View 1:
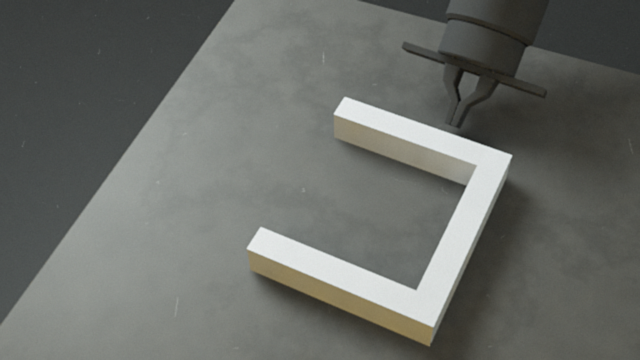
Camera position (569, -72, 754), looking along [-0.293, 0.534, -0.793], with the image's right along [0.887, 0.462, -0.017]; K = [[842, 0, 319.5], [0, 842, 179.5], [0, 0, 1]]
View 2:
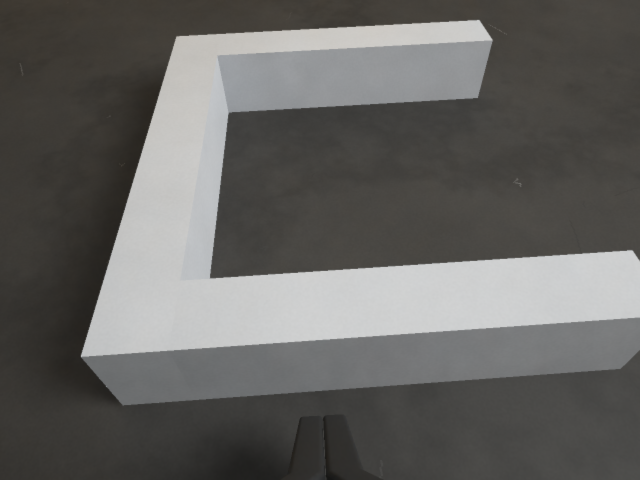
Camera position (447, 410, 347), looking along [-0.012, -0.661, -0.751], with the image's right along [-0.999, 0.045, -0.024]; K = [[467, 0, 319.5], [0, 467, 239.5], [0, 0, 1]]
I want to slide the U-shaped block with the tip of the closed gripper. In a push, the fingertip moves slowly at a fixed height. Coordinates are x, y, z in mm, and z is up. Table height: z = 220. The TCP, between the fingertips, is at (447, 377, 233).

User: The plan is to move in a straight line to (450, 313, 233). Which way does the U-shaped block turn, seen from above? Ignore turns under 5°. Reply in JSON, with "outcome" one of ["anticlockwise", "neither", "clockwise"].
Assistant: {"outcome": "neither"}

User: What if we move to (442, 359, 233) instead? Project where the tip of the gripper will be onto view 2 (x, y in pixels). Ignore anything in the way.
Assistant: (343, 384)
